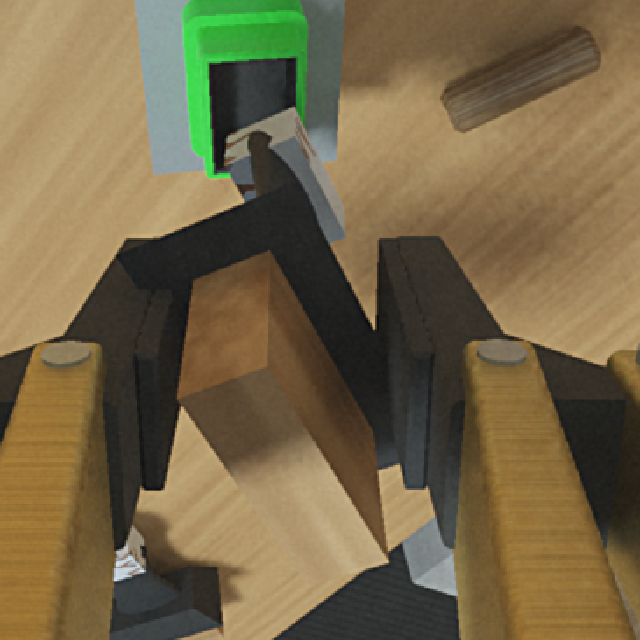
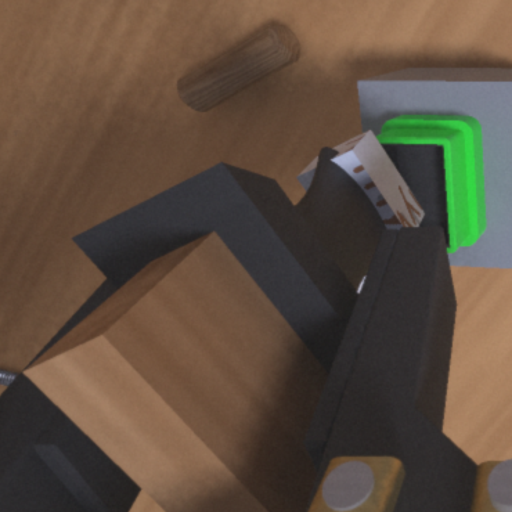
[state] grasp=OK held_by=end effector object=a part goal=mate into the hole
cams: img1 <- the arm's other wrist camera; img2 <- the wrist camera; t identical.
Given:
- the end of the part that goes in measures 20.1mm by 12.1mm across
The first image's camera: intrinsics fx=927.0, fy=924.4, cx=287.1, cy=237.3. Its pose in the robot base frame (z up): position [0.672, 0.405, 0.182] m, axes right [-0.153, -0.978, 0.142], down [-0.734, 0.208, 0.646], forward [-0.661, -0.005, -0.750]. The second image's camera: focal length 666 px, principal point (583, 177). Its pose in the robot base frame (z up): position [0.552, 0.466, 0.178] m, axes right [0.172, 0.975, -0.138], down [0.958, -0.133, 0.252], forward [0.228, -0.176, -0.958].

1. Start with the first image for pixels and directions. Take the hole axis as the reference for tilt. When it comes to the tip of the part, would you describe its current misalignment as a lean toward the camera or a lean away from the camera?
Away

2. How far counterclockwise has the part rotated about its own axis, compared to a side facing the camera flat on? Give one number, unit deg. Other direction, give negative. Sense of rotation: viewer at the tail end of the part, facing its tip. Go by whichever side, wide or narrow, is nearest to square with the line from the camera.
24

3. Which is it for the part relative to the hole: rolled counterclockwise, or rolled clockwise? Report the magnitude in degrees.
counterclockwise, 25°

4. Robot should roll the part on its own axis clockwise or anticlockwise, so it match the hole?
clockwise

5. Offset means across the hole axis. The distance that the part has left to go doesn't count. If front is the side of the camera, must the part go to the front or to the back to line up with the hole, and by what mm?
To the front, 6 mm.

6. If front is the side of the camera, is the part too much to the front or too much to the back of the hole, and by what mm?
Too much to the back, 6 mm.

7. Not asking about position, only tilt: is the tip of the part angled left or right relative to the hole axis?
right

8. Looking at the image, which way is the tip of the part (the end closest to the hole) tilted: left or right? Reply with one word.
right

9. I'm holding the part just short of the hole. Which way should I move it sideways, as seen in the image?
Left.

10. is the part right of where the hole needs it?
yes

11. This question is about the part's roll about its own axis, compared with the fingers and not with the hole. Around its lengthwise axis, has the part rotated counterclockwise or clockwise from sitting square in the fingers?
counterclockwise
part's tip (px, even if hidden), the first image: (286, 167)
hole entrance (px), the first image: (253, 118)
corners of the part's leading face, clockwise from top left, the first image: (231, 134), (293, 107), (339, 199), (280, 223)
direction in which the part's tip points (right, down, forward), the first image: [-0.01, -0.53, 0.85]
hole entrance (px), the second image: (413, 196)
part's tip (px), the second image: (373, 183)
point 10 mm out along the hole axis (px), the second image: (394, 210)
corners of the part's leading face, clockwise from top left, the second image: (322, 154), (371, 130), (423, 210), (375, 232)
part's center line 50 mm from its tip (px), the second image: (264, 336)
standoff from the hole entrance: 0.8 cm
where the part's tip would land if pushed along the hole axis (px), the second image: (390, 173)
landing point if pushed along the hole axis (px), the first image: (280, 140)

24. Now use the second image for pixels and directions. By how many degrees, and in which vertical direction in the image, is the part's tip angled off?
9° up

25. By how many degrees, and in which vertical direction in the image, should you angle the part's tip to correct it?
9° down
